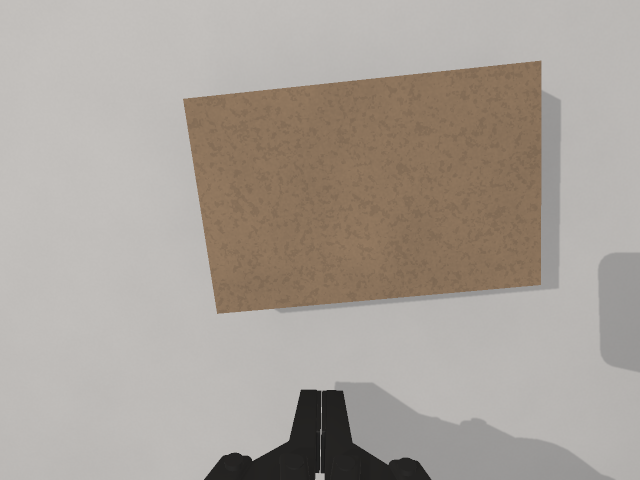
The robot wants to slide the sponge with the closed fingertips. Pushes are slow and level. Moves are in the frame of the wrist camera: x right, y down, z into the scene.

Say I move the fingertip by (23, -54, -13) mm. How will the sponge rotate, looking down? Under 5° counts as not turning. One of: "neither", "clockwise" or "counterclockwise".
counterclockwise
